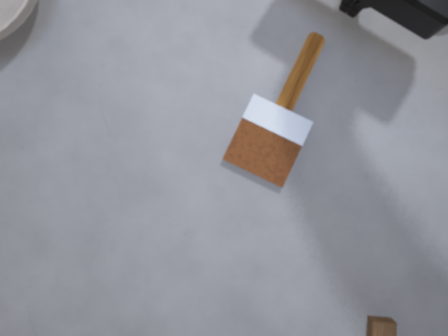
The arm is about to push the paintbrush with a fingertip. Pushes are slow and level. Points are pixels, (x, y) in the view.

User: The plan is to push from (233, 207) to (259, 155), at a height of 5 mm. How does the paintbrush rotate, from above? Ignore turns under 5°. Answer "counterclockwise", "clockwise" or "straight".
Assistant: straight
